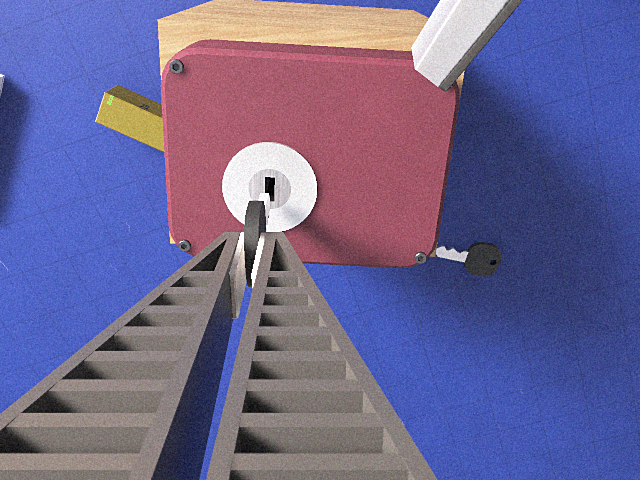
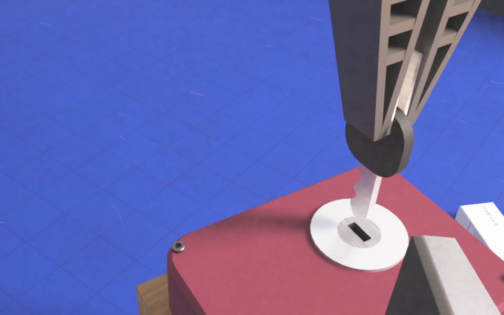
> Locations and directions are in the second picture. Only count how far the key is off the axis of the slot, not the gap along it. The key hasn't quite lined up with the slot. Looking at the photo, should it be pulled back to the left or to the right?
It should be pulled back to the right.
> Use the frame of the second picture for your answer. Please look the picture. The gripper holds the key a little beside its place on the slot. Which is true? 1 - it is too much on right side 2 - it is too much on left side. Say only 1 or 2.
2
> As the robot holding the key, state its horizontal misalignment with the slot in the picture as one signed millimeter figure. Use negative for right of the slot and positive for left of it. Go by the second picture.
+1.2 mm
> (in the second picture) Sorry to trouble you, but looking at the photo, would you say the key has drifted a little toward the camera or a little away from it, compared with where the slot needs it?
away
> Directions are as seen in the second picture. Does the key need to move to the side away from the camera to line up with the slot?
No
